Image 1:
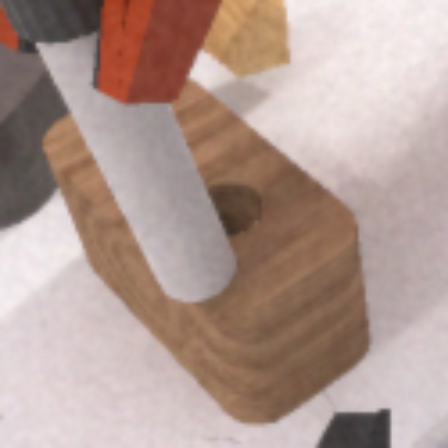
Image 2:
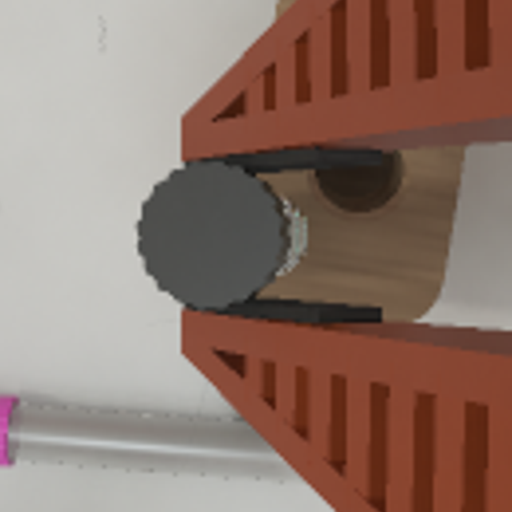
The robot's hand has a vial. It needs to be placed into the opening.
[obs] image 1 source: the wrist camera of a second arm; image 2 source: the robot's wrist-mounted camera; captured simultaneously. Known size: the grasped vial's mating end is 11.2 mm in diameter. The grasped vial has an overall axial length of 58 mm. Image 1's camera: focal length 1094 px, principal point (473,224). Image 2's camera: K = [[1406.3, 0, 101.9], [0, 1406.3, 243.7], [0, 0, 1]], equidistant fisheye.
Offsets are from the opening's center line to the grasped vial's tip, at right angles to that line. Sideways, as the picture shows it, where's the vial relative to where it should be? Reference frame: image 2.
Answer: Too far left

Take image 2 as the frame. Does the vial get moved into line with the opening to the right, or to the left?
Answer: right

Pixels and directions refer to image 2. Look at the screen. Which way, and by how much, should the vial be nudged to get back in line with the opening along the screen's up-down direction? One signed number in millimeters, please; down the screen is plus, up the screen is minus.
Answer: -9 mm

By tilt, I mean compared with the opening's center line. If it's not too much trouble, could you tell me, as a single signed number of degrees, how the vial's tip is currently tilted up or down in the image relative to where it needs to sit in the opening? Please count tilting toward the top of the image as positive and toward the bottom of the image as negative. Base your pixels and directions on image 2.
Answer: -6.2°

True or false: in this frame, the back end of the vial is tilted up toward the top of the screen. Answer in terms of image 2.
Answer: True

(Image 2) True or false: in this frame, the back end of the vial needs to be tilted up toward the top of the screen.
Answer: False

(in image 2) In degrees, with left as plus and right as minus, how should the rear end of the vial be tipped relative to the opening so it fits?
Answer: -3.8°
